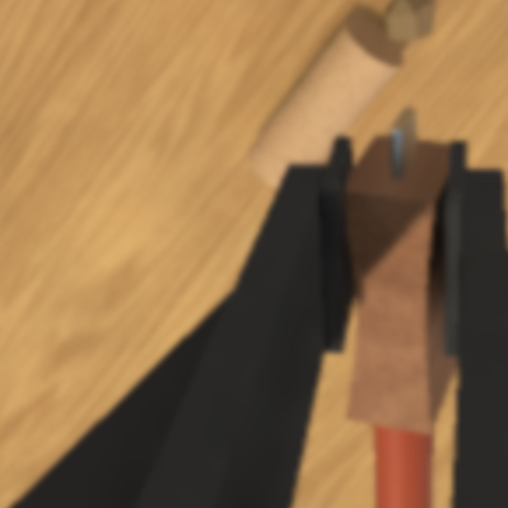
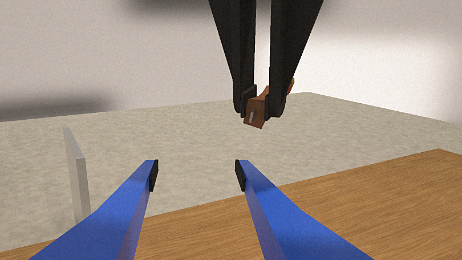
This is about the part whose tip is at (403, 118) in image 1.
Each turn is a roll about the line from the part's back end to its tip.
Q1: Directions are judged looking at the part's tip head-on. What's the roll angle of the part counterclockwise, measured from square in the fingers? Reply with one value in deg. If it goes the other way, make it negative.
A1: -12
